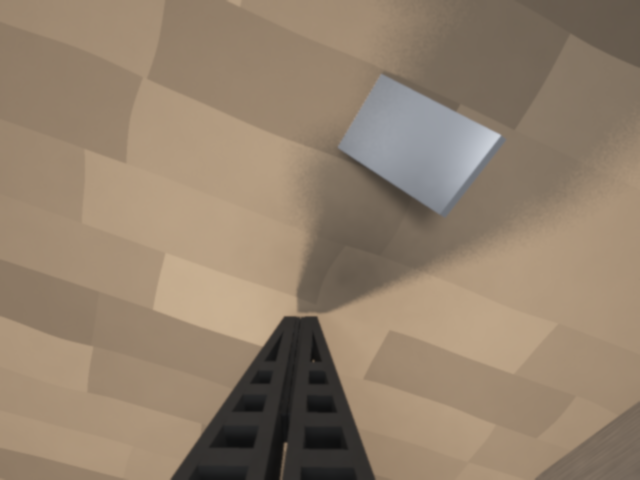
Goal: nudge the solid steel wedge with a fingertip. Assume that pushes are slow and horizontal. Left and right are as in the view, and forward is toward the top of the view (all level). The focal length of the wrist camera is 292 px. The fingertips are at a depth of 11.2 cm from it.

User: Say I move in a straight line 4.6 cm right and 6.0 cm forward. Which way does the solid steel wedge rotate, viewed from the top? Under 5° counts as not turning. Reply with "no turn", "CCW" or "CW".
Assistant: CCW
